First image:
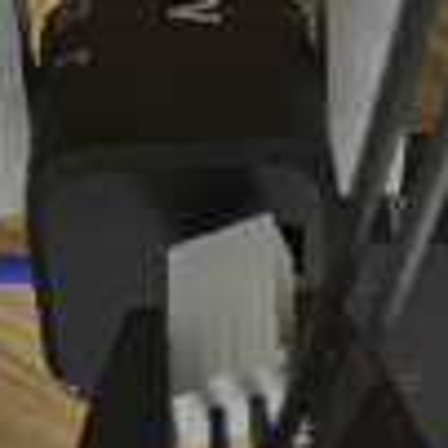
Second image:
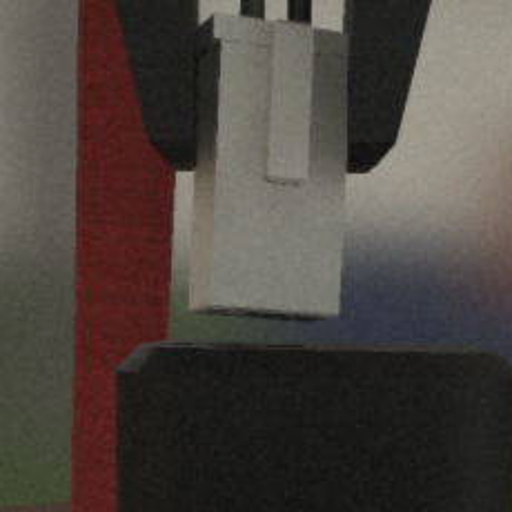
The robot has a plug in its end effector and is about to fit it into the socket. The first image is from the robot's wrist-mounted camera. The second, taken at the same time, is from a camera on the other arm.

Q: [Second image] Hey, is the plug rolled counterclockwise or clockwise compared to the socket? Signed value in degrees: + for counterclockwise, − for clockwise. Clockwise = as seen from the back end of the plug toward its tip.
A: 21
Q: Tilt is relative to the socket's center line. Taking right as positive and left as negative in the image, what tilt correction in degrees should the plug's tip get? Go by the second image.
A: 2°
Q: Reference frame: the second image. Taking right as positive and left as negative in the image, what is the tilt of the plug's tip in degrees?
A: -2°
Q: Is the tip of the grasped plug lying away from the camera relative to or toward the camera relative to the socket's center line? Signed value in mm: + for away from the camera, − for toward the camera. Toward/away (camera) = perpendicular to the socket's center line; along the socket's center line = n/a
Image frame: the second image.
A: -2.3
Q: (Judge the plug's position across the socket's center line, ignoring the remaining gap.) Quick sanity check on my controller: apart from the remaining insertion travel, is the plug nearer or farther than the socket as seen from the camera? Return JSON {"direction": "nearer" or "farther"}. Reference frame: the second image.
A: {"direction": "nearer"}
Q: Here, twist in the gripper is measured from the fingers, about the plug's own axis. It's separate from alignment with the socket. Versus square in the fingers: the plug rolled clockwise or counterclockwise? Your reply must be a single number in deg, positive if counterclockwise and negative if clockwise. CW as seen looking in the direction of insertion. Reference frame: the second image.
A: 19
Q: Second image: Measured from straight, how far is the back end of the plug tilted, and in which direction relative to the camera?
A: 5°, away from the camera
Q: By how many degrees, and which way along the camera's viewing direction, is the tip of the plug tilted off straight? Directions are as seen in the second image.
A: 5° toward the camera
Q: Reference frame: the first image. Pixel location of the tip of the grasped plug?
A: [231, 251]
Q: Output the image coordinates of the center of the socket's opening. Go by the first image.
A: [251, 253]
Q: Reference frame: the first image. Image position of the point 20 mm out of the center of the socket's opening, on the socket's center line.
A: [263, 368]
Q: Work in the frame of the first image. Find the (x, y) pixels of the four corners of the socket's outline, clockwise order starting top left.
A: [196, 229], [304, 223], [304, 275], [199, 281]
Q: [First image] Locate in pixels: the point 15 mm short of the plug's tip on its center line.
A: [235, 347]
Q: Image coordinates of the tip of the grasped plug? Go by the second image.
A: [262, 315]
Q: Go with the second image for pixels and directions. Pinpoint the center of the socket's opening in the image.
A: [237, 345]
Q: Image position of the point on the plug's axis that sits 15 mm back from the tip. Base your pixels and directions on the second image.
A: [270, 136]
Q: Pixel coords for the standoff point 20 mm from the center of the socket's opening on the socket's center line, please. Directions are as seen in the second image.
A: [240, 107]
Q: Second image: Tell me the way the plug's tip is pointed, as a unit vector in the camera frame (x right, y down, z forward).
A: [-0.05, 0.99, 0.10]
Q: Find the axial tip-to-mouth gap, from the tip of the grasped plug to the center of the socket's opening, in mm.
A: 2.6
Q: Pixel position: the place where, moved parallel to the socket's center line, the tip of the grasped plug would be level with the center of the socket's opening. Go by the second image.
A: [262, 346]
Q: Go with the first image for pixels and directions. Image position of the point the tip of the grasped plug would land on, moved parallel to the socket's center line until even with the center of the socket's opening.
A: [230, 237]
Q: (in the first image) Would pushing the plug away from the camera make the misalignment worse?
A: No
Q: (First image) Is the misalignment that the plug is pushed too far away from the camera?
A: No
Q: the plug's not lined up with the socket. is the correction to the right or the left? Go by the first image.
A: to the right
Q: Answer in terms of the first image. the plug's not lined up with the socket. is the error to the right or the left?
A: to the left
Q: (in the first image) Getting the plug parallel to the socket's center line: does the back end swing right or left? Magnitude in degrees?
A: 2 degrees right
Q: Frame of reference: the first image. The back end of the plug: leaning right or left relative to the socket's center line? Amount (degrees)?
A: 2 degrees left
